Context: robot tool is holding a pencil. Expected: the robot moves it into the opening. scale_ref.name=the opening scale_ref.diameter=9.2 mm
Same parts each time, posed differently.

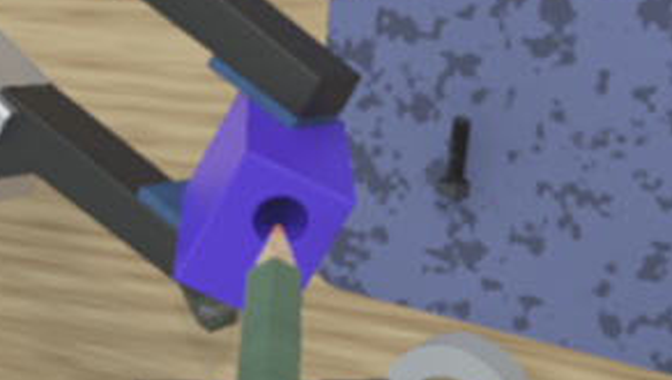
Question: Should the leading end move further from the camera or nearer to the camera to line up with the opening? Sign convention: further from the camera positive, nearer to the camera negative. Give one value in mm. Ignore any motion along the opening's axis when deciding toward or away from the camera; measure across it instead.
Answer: 4.2

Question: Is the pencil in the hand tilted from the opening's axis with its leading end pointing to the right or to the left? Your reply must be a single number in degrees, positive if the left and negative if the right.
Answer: -2

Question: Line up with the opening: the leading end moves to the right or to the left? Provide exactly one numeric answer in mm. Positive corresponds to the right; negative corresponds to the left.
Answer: 0.4

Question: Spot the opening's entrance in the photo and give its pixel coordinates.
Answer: [280, 222]

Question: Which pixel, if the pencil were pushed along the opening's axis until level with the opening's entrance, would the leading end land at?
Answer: [277, 198]

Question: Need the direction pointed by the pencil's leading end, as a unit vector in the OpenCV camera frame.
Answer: [0.02, -0.35, 0.94]

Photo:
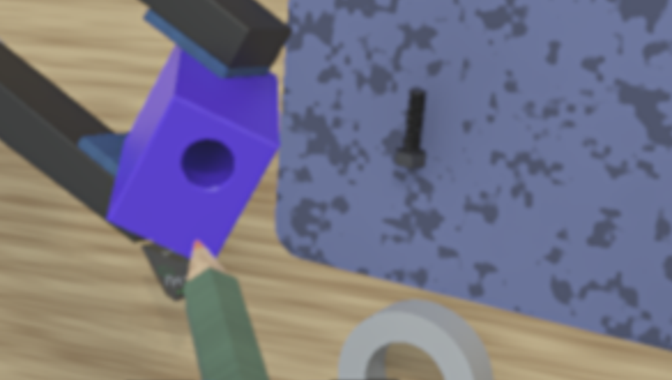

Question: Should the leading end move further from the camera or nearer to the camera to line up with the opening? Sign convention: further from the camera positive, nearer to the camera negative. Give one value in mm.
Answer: -2.3

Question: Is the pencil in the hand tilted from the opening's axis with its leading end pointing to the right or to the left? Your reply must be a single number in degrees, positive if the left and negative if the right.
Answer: 7

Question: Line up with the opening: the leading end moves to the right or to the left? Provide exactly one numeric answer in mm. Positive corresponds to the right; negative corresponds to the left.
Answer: 0.6

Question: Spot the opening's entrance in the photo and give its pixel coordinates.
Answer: [208, 164]

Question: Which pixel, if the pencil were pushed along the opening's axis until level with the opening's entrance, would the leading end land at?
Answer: [203, 176]

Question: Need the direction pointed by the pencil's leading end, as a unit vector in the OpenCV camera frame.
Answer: [-0.15, -0.31, 0.94]

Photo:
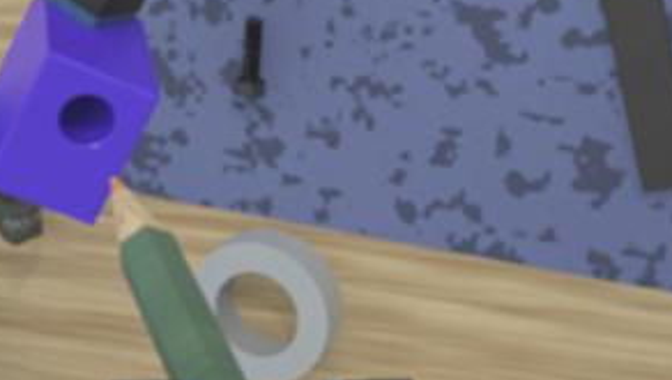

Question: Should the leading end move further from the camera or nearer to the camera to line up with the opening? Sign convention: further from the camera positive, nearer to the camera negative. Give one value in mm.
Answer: 0.8

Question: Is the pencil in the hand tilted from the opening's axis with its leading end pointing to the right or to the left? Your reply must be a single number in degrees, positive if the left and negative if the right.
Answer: 9

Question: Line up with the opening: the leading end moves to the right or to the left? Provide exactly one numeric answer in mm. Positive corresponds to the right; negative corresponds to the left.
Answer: -2.9

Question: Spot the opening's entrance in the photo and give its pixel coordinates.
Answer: [86, 120]

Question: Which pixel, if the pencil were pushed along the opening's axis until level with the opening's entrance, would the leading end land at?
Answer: [103, 114]

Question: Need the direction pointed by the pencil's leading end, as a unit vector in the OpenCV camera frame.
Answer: [-0.32, -0.48, 0.82]

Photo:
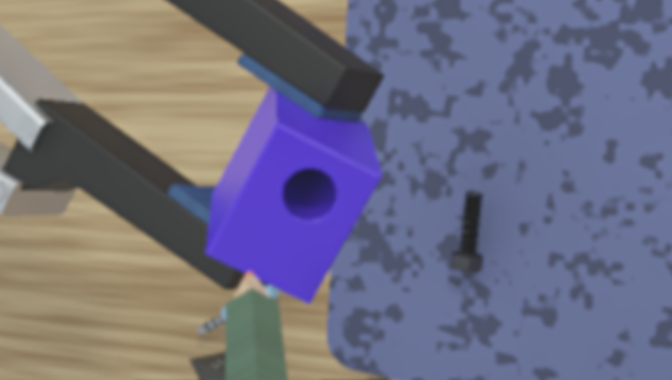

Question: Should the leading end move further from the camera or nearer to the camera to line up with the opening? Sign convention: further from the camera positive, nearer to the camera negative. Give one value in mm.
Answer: -5.9

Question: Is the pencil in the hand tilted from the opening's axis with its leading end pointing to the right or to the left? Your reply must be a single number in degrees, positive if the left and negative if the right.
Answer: 2

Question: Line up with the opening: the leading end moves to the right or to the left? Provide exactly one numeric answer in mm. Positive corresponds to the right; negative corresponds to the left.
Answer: 10.2

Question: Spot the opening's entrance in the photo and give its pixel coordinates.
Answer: [309, 194]

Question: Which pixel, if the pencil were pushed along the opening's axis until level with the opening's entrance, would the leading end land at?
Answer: [250, 231]

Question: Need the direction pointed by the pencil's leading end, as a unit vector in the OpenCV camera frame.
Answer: [-0.04, -0.23, 0.97]

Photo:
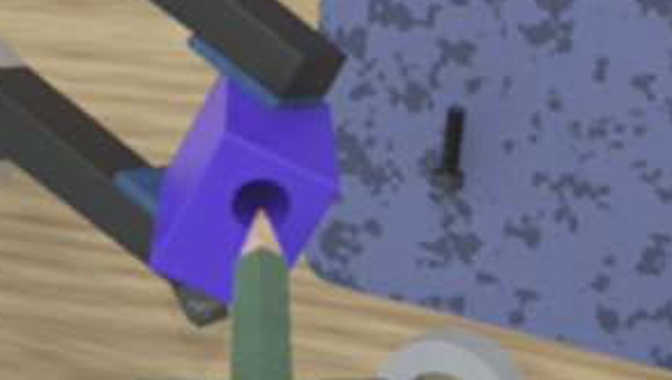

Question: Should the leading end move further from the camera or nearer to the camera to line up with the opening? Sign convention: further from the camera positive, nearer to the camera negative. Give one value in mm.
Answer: 0.0

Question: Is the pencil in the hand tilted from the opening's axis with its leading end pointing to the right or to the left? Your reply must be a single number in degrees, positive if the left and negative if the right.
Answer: 0

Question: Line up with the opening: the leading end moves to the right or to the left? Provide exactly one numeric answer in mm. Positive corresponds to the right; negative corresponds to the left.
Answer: 0.0

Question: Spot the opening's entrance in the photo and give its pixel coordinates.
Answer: [261, 206]

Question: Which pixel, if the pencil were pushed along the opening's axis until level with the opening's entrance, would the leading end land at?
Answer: [261, 206]

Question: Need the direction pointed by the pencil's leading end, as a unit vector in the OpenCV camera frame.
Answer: [-0.01, -0.39, 0.92]

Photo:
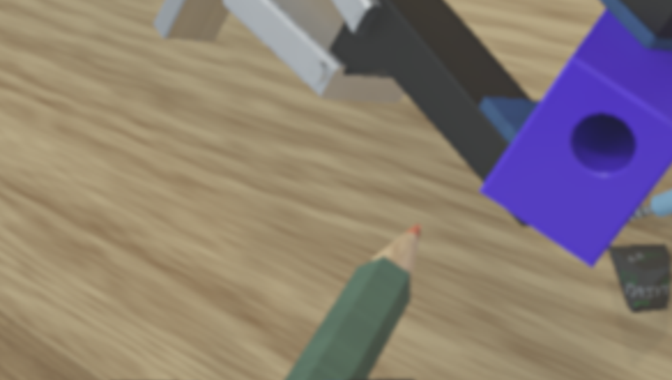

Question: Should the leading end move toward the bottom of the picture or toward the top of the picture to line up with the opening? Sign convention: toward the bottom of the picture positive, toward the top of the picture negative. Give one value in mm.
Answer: -16.8

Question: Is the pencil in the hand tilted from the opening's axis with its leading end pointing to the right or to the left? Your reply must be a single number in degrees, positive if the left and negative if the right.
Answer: 4

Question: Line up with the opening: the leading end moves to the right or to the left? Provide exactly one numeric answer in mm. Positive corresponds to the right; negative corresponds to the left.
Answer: 25.9

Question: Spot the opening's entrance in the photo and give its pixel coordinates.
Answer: [602, 144]

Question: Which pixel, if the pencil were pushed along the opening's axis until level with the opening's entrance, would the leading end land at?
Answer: [422, 221]

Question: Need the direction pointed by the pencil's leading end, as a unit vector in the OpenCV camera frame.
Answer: [0.32, -0.36, 0.88]

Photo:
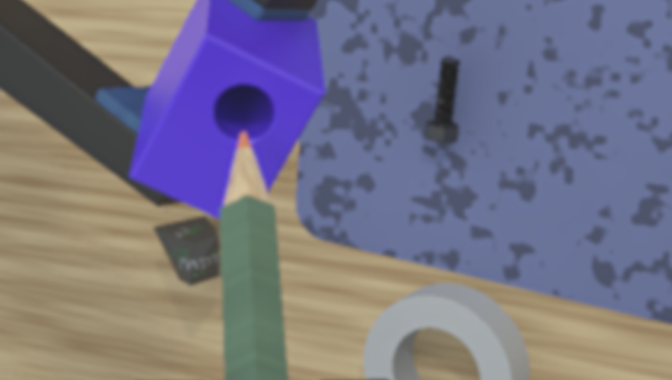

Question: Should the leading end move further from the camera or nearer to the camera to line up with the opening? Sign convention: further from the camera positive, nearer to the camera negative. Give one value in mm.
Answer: -1.7

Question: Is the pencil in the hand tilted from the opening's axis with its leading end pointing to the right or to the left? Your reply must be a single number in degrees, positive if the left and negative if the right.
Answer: 3

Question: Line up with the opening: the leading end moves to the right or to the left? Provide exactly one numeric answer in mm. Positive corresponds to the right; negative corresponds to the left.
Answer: 0.0

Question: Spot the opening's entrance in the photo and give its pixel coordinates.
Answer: [244, 113]

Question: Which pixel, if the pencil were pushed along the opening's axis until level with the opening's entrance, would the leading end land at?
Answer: [243, 124]

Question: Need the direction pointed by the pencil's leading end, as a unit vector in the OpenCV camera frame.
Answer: [-0.05, -0.59, 0.80]

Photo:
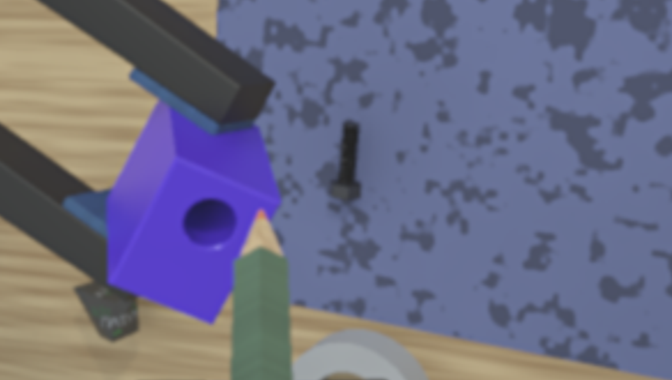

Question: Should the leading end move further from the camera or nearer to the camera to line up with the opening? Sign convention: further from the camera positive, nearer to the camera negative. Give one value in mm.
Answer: 10.6

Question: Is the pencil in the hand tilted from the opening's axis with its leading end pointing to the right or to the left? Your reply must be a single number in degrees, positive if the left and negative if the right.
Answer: -6

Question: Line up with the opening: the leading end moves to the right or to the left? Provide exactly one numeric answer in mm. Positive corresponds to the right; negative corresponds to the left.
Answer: -8.4

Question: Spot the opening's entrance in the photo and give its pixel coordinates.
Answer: [210, 223]

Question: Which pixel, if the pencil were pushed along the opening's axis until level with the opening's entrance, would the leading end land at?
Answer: [247, 156]

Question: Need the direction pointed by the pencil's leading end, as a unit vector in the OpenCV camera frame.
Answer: [-0.01, -0.39, 0.92]
